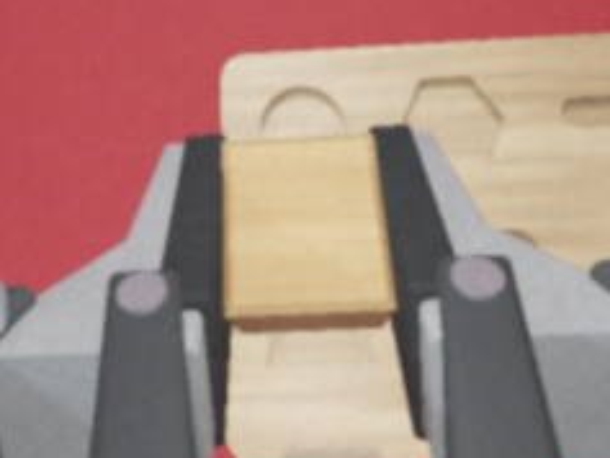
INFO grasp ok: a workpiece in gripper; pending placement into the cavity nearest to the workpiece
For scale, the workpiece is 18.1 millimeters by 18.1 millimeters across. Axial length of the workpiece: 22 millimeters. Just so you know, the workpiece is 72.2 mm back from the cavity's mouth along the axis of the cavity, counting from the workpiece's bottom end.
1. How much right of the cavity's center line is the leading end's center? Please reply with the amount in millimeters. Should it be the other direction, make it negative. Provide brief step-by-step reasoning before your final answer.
Leading end at x=305, y=254, cavity at x=316, y=303
Gap along the axis ≈ 72.2 mm
Pushed straight in, it lands at x=309, y=314
Its miss has a component of 7.1 px left
Scale that way ≈ 4.62 px/mm
Offset = 7.1 / 4.62 = 1.5 mm
Answer: -1.5

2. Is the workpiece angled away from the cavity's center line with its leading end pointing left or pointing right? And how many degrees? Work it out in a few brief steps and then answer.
Leading end at x=305, y=254
20 mm back along its center line: x=303, y=222
If it were straight, that would be at x=303, y=222
The difference has a component of 0.3 px left
At about 8.74 px/mm, that's 0.3 / 8.74 = 0.0 mm
Its upper end leans asin(0.0 / 20) = 0° that way
Answer: 0°

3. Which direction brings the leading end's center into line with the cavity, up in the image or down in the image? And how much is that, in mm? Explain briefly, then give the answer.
Leading end at x=305, y=254, cavity at x=316, y=303
Gap along the axis ≈ 72.2 mm
Pushed straight in, it lands at x=309, y=314
Its miss has a component of 11.1 px down in the image
Scale that way ≈ 5.38 px/mm
Offset = 11.1 / 5.38 = 2.1 mm
Answer: up, 2.1 mm

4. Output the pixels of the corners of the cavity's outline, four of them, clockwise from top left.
x=263, y=249, x=360, y=245, x=373, y=362, x=268, y=366

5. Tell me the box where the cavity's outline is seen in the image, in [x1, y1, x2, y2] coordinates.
[263, 245, 373, 366]

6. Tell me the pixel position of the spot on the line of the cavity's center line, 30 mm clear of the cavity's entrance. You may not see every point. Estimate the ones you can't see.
x=316, y=283

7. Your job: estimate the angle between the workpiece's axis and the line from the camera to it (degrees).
9°
